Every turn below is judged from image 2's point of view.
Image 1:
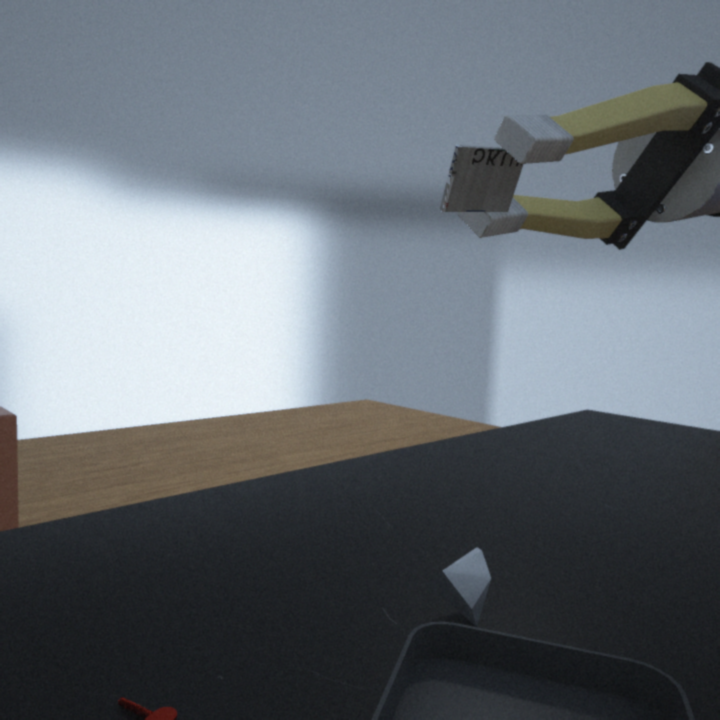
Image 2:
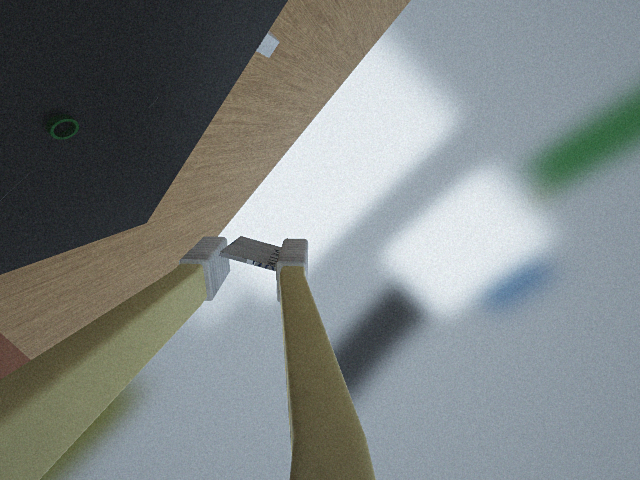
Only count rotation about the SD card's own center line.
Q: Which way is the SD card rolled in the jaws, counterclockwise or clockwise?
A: clockwise
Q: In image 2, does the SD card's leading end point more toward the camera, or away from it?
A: away
